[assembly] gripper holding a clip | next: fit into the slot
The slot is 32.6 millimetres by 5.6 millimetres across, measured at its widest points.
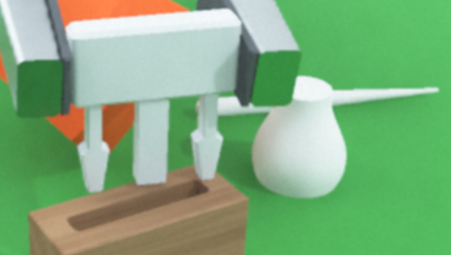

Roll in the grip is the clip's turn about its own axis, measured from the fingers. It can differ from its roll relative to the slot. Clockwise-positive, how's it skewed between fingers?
-2°

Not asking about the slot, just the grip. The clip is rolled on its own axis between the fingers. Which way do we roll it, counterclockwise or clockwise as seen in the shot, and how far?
Clockwise, 2°

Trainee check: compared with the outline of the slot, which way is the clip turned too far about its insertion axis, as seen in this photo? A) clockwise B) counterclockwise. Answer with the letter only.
A

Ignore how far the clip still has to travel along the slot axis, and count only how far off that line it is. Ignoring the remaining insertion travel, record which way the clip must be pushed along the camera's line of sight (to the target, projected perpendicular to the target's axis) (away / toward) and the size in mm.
Toward, 8.6 mm

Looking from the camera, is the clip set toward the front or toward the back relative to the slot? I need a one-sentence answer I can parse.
It is set toward the back.

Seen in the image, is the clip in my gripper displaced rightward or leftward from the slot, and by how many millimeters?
Rightward, 2.0 mm
